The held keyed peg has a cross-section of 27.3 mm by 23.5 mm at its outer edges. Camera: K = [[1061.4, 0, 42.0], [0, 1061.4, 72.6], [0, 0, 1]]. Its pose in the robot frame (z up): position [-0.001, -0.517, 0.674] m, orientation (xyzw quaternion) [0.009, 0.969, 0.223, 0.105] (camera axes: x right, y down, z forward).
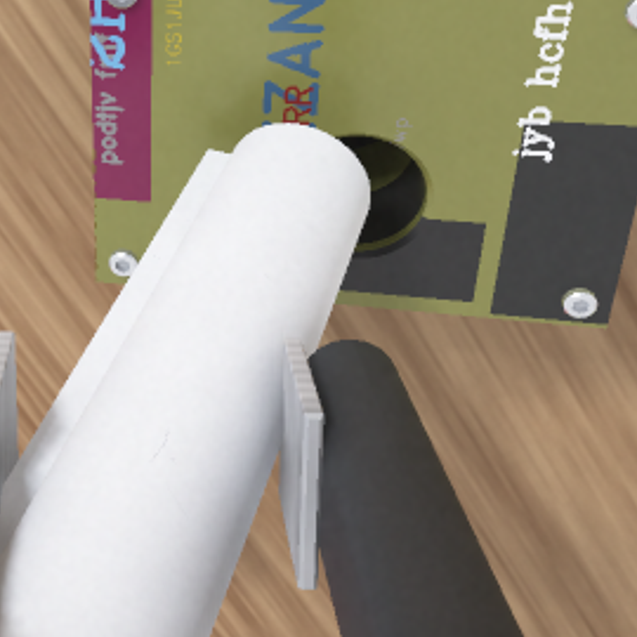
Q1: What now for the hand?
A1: Swing the held keyed peg's back end 16 deg right and 4 deg closer to the camera, pivoting on its tip. Move the held keyed peg 9 mm right and 10 mm farther from the camera. Then guide it straight in.

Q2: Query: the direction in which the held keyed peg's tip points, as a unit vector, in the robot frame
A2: [-0.27, -0.09, -0.96]

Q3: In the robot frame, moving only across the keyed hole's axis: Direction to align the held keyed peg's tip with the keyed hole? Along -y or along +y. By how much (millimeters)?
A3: +y, 9 mm
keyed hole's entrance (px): (356, 198)
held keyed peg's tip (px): (298, 183)
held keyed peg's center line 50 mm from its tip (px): (195, 402)
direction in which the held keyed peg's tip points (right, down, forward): [0.45, -0.49, 0.75]
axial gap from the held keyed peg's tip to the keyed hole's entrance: 10 mm
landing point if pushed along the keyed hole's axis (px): (297, 152)
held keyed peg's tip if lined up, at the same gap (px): (360, 231)
